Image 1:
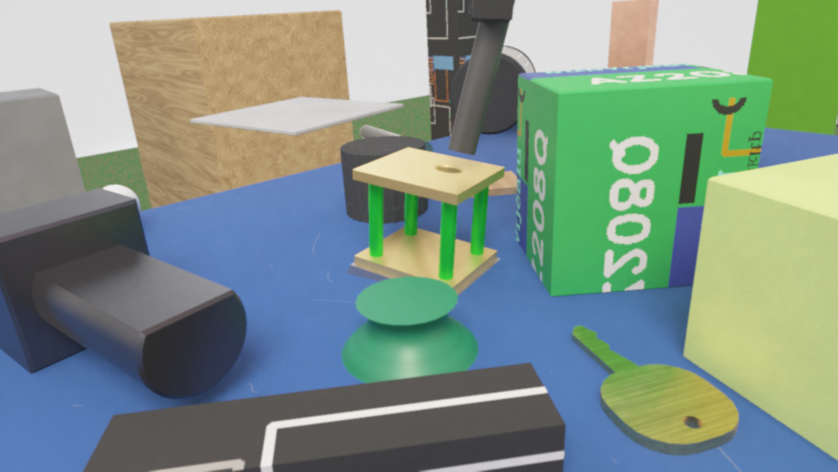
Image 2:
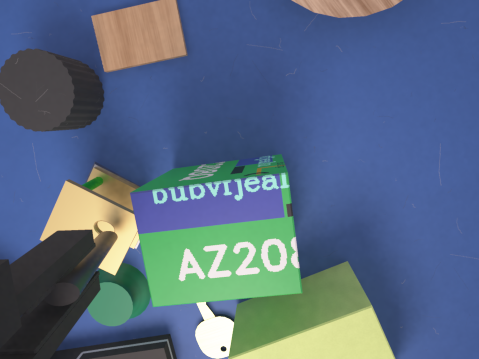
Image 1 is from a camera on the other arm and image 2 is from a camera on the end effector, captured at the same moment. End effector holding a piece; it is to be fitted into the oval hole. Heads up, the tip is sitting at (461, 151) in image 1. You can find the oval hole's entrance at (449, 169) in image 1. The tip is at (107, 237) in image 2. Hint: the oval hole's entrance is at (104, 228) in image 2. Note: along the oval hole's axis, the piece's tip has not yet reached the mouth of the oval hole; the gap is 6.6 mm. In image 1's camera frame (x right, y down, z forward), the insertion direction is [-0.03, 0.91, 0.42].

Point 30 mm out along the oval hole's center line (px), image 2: (75, 256)

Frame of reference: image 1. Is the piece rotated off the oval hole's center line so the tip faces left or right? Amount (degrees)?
11° left

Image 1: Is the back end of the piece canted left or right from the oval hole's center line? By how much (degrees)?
11° right

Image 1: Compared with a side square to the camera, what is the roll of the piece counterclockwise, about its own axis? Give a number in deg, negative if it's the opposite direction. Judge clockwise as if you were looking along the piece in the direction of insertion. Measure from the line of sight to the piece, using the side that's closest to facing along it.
+5

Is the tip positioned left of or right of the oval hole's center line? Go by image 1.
Right

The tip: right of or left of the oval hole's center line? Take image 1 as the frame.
Right
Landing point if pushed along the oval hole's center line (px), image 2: (112, 232)
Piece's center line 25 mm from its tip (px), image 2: (96, 251)
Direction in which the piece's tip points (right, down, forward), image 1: [-0.23, 0.94, 0.27]

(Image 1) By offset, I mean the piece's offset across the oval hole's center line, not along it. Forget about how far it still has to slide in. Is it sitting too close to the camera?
Yes
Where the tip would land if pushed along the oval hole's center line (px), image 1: (460, 171)

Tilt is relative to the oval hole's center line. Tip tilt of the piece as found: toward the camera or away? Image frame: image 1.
As found, the tip is tilted 9° toward the camera.

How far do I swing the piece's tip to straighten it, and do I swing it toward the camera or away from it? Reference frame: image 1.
9°, away from the camera
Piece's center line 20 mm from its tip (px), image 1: (477, 90)
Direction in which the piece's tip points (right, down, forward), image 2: [-0.19, -0.06, 0.98]

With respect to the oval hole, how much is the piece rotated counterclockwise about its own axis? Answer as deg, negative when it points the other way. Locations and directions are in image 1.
+30

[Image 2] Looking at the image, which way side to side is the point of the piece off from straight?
Left

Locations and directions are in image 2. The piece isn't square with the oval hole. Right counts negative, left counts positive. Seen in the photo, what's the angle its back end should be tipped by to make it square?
11°
